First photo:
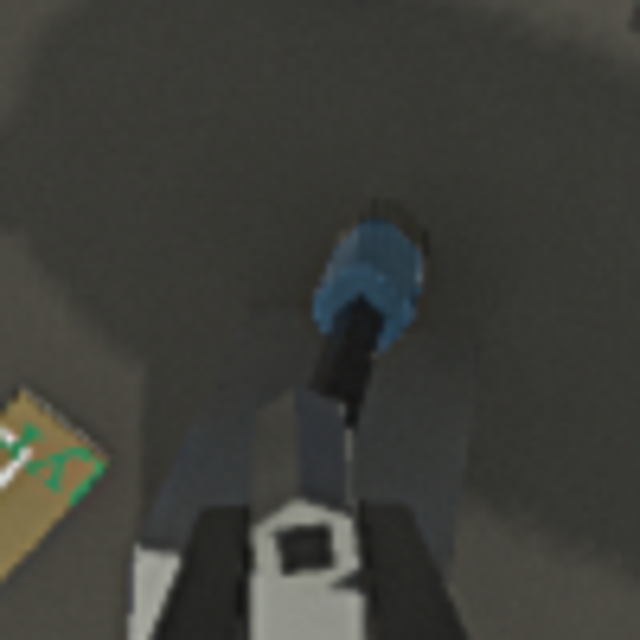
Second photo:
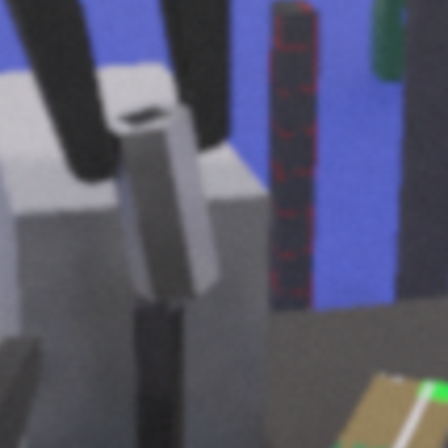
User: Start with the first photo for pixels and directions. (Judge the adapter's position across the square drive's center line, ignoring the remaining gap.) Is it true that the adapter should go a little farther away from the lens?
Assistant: Yes
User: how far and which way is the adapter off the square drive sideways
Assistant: 2.7 mm left
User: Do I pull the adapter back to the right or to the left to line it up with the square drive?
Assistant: right
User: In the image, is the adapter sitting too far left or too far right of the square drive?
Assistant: Left
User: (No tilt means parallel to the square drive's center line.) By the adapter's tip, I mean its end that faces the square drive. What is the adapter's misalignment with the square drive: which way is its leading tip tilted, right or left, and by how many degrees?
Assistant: Left, 10 degrees
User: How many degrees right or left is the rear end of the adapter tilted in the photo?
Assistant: 10° right.
